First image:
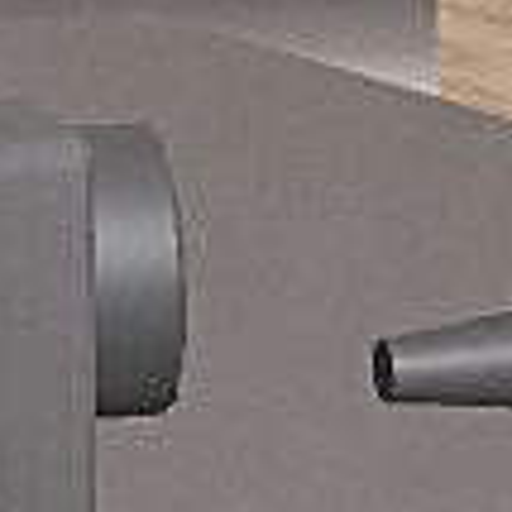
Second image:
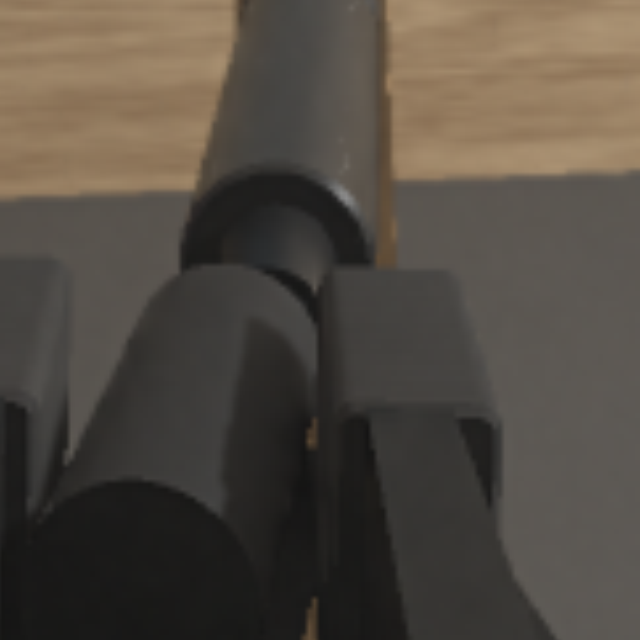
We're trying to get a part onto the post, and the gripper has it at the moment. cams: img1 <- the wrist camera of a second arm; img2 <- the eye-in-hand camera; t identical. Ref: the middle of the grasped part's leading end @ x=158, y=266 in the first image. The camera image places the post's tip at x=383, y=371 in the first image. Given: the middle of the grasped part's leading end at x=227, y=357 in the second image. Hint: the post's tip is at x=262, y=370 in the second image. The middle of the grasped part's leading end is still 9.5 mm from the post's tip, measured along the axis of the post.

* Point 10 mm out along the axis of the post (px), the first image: x=160, y=390
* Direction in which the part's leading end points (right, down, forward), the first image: [0.99, -0.07, 0.15]
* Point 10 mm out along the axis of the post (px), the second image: x=253, y=438
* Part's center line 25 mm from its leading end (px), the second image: x=151, y=566
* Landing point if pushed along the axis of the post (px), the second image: x=238, y=298
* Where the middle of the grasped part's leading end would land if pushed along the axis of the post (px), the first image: x=370, y=249
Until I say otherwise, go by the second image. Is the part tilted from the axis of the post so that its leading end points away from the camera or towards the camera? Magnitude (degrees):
Towards, 1°
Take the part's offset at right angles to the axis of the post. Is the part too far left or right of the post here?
left
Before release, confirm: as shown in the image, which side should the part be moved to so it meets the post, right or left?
Right
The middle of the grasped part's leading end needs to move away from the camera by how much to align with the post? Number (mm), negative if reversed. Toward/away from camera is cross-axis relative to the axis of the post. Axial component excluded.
+5
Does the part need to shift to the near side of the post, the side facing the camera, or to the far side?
far
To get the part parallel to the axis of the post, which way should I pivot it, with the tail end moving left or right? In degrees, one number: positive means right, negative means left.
+5
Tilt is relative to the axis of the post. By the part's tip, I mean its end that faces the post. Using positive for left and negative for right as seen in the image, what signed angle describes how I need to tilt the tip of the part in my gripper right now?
5°
